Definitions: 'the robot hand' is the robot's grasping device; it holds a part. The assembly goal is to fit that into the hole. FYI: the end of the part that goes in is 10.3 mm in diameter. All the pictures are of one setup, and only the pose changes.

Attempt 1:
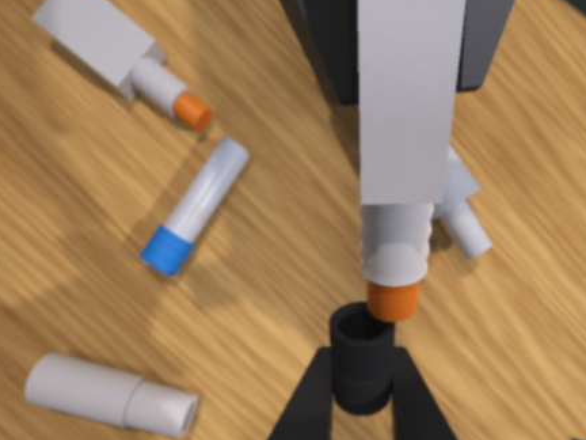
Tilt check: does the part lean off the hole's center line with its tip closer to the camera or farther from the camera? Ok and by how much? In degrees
0°
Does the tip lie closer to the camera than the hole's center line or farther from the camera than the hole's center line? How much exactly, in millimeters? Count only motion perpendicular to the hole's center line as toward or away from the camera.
Farther, 2 mm
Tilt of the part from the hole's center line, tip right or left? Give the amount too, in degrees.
Right, 1°
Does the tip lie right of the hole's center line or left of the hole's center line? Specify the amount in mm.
Right, 6 mm

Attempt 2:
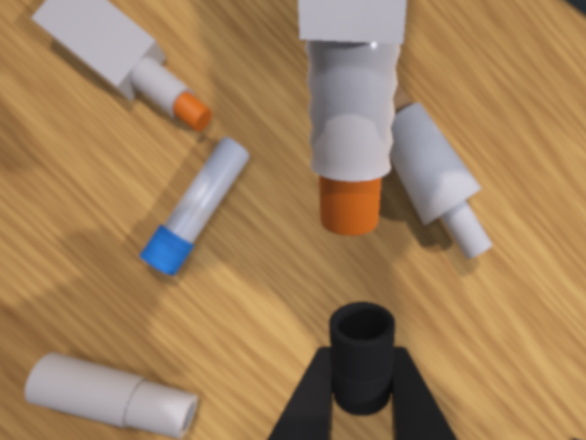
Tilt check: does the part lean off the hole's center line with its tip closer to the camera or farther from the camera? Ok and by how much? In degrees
Closer, 1°
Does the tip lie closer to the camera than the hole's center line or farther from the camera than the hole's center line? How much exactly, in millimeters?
Farther, 1 mm
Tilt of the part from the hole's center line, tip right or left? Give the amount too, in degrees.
Left, 2°
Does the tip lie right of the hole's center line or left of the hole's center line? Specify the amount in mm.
Left, 2 mm

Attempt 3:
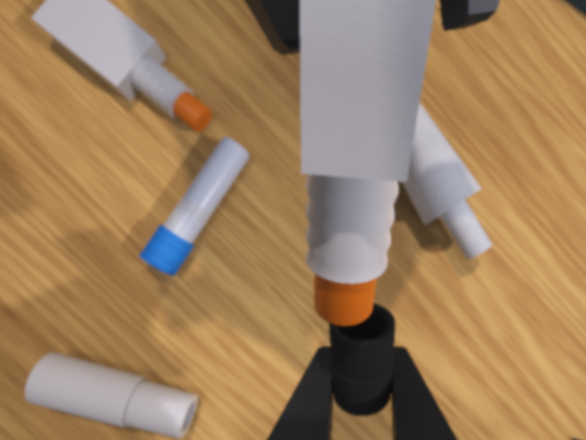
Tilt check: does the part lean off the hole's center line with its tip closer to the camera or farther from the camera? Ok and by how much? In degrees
Farther, 1°
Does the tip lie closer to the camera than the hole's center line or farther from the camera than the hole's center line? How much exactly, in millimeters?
Closer, 10 mm
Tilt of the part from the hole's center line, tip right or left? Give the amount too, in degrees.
Left, 5°
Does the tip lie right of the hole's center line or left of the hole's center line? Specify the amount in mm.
Left, 4 mm

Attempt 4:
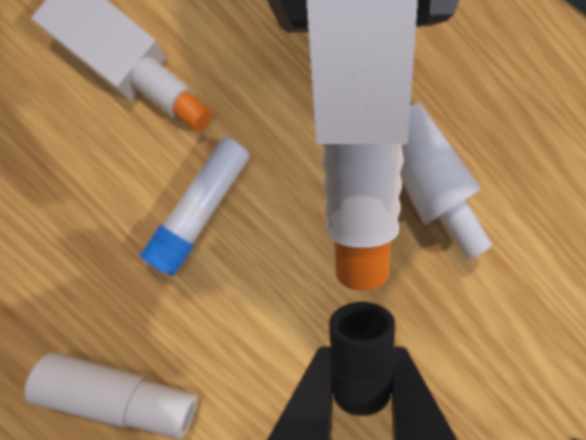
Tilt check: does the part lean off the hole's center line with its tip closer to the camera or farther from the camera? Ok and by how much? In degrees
0°
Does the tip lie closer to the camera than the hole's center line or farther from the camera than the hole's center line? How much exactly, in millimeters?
0 mm
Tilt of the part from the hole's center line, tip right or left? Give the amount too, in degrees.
0°
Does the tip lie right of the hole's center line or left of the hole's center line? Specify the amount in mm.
0 mm

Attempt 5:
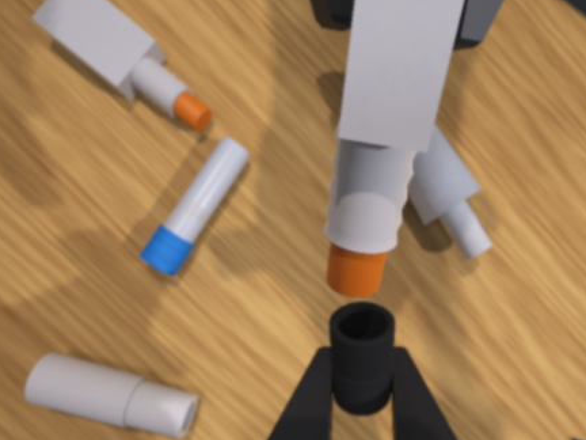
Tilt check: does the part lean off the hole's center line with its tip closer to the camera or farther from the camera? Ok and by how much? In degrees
Closer, 4°
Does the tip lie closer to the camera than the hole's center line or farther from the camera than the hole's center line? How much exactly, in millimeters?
Closer, 2 mm
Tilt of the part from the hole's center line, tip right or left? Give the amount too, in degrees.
Left, 9°
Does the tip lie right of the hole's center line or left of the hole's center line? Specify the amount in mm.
Left, 2 mm

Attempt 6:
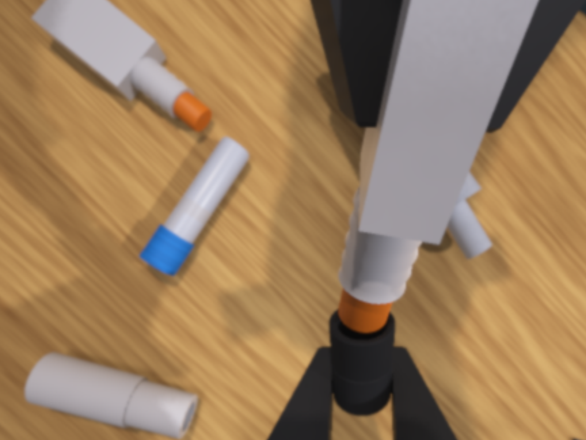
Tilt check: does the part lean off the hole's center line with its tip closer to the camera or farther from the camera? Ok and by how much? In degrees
Farther, 7°
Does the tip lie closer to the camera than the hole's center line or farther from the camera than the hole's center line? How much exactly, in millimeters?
0 mm
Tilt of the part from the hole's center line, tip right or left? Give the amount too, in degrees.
Left, 11°
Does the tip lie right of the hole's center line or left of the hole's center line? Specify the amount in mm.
0 mm

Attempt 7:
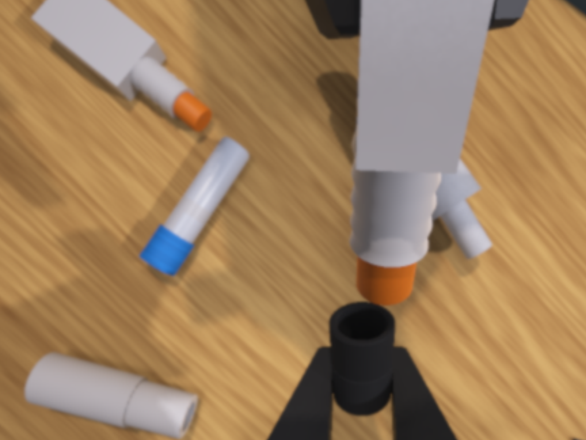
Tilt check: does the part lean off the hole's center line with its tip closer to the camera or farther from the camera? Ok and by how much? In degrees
Farther, 6°
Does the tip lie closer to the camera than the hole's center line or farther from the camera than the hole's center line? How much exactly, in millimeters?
Closer, 5 mm
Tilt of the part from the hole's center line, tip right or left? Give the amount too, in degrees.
Left, 3°
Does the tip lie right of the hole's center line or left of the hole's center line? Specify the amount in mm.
Right, 4 mm

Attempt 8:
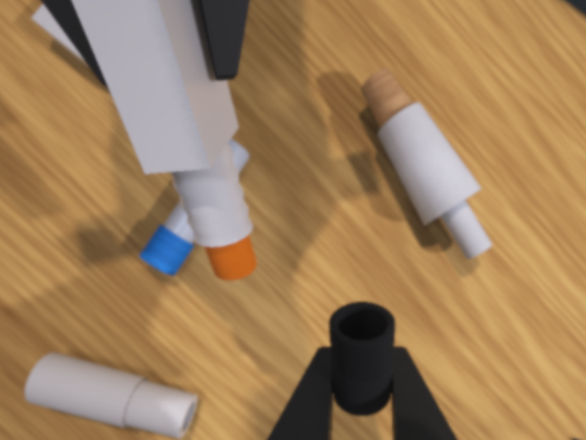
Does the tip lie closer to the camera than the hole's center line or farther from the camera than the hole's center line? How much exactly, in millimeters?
Farther, 23 mm
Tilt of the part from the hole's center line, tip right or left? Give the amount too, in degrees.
Right, 5°
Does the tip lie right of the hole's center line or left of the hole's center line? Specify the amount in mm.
Left, 26 mm
